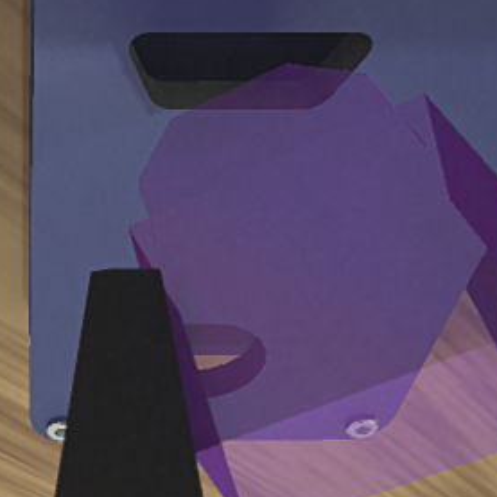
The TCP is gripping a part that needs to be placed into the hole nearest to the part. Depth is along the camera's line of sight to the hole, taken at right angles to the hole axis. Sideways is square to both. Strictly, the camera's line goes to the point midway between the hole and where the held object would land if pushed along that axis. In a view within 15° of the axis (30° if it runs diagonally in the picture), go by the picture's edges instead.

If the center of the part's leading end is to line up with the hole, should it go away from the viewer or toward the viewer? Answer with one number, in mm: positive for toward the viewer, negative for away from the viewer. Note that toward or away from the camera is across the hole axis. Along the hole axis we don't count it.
0.5
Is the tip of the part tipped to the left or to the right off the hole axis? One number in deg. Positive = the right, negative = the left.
-6
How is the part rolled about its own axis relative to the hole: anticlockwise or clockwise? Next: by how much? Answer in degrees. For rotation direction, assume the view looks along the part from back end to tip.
anticlockwise, 28°
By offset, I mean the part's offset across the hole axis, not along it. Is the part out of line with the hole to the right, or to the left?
left
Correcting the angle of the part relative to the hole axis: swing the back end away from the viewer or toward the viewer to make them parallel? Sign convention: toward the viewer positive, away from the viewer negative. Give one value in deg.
-1
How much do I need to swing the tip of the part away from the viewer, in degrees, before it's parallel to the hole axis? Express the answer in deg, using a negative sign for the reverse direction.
-1
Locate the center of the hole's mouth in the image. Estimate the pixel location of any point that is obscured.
(245,72)
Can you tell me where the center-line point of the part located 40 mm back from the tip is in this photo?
(385,393)
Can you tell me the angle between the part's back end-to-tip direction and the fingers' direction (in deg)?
6°
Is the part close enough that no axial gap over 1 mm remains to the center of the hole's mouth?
no
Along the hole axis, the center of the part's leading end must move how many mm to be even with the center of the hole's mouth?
4.4 mm
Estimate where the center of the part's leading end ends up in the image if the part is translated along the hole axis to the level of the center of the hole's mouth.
(226,83)
